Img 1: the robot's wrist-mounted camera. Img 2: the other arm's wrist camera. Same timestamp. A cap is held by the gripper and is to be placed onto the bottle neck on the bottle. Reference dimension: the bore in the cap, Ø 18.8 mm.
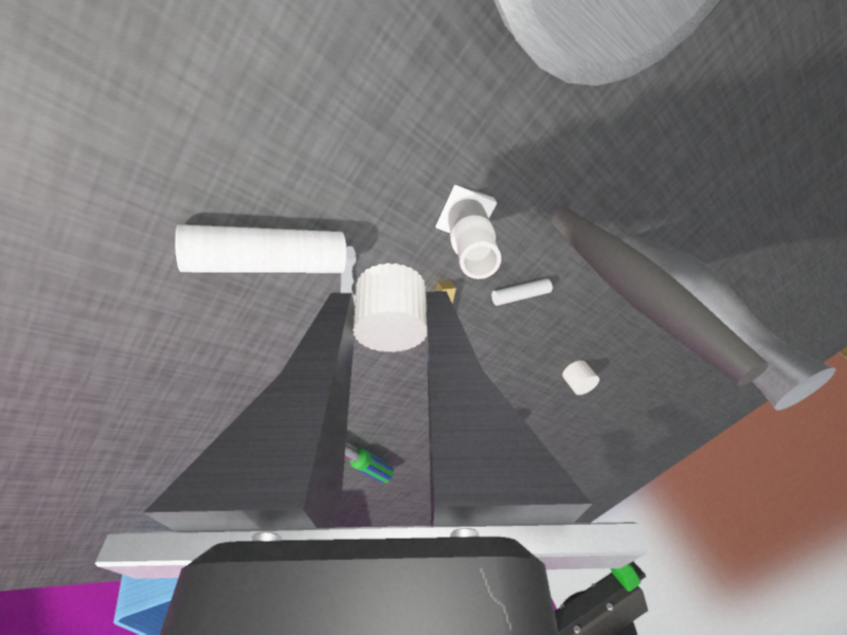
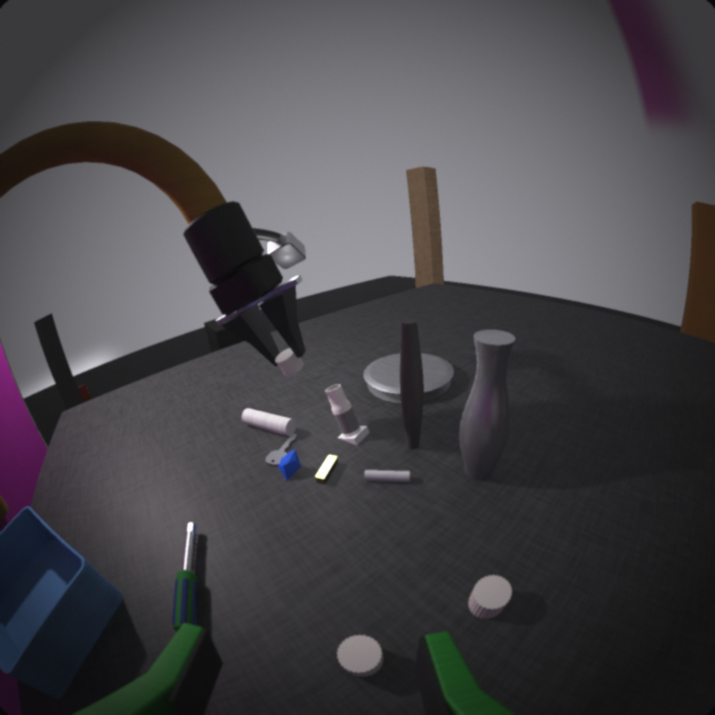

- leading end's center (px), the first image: (390, 287)
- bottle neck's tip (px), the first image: (480, 261)
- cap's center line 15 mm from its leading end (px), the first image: (390, 321)
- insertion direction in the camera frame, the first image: [-0.03, -0.57, 0.82]
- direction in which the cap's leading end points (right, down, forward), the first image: [-0.04, -0.81, 0.58]
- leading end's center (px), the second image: (294, 368)
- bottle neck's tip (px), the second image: (332, 387)
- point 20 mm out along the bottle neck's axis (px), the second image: (325, 370)
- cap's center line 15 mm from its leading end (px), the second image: (287, 358)
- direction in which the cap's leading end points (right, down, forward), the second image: [0.41, 0.76, 0.50]
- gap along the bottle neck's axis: 31.1 mm
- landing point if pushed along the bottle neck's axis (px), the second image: (305, 394)
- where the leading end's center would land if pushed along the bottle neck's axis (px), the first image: (393, 249)
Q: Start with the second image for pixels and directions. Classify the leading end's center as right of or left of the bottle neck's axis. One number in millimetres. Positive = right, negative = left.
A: -29.9
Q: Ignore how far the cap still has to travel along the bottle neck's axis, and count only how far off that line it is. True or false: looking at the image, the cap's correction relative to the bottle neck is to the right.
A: True
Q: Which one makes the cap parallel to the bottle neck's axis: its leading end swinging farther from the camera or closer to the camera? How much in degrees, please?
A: closer, 18°
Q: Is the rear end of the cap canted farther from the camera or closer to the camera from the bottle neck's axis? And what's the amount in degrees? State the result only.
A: closer, 18°
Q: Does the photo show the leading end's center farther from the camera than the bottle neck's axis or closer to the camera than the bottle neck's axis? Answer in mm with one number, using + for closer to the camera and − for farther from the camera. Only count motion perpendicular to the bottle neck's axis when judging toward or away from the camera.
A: -23.3
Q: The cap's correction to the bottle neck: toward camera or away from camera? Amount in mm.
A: Toward camera, 23.3 mm.
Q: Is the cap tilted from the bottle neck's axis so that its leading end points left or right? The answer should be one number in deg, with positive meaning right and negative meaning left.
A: +9
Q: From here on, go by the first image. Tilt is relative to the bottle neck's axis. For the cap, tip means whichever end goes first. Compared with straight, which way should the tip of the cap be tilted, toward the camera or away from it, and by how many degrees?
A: Away from the camera, 20°
